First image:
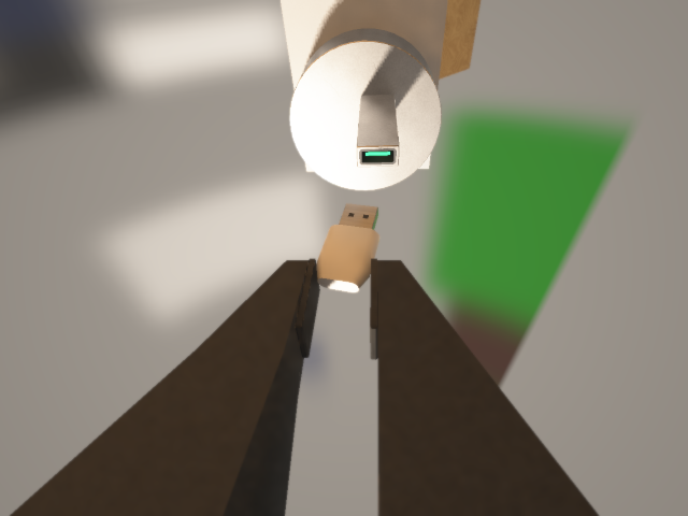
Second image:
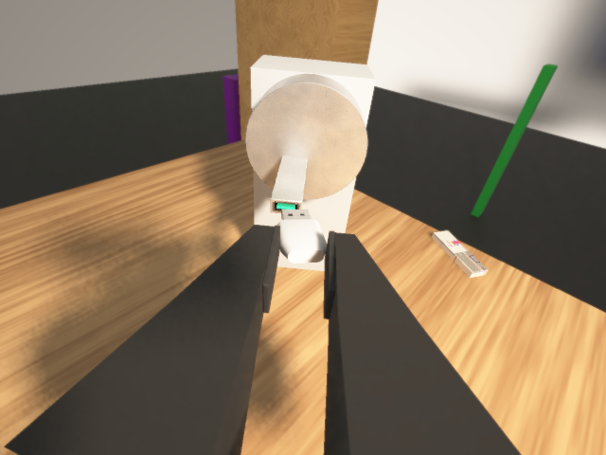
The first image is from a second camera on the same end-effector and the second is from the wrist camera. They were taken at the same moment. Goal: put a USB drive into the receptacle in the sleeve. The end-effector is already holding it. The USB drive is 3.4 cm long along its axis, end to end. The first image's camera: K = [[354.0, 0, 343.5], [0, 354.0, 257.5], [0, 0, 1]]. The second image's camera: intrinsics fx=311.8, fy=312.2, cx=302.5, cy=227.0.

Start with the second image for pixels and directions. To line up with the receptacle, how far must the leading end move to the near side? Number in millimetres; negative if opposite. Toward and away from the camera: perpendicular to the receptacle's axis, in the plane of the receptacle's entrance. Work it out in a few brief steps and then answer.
The second image: leading end at (294, 213), receptacle at (285, 207)
The first image: leading end at (362, 209), receptacle at (377, 156)
Let g be the gap along the axis, d the offset away from the second image's camera, and s the offset to the right in the second image
s ≈ 4.7 mm
In the second image it looks 1.9 mm out along the axis: 0.56 g + 0.83 d - 0.02 s = 1.9
In the first image it looks 18.3 mm out along the axis: 0.47 g - 0.88 d - 0.09 s = 18.3
Solving: g = 19.6 mm, d = -10.8 mm
So: -10.8
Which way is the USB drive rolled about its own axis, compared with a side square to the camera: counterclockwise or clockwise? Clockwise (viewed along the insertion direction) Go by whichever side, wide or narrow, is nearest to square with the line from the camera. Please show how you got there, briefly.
Across its leading end, its midline runs from (281, 213) to (307, 213)
Square to the camera, that would run from (281, 217) to (307, 210)
So it's rolled about 17° clockwise
So: clockwise
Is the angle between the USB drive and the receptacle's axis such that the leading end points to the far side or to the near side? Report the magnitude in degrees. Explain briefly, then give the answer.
Leading end at (294, 213)
30 mm back along its center line: (304, 250)
If it were straight, that would be at (287, 258)
The difference has a component of 9.6 px to the near side
At about 1.99 px/mm, that's 9.6 / 1.99 = 4.8 mm
Its back end leans asin(4.8 / 30) = 9° that way, so its leading end points to the far side
So: far side, 9°
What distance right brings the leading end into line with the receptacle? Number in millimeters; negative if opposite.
-4.7
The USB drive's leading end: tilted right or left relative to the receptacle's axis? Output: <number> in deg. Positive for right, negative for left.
-11
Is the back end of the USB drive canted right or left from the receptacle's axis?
right
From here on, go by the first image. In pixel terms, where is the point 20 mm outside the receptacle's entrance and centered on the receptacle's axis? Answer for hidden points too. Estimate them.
(377, 185)
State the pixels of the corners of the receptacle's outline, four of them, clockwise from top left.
(361, 151), (394, 150), (393, 162), (361, 163)
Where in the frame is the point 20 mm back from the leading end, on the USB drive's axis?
(349, 250)
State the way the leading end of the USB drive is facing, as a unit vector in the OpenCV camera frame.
[0.25, -0.78, 0.58]
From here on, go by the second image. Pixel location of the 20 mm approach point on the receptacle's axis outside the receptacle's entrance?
(281, 230)
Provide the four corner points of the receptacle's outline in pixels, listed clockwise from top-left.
(274, 202), (297, 204), (297, 212), (273, 210)
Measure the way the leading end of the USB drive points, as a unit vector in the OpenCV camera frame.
[-0.15, -0.49, 0.86]
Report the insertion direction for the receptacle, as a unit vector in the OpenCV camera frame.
[0.06, -0.60, 0.80]
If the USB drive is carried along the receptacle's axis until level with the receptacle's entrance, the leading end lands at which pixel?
(297, 191)
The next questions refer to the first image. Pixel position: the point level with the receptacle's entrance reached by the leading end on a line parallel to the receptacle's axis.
(363, 180)
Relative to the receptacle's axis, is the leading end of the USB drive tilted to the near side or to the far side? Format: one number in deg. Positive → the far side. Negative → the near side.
-9
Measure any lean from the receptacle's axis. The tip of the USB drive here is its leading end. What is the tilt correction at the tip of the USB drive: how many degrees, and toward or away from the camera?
9° away from the camera
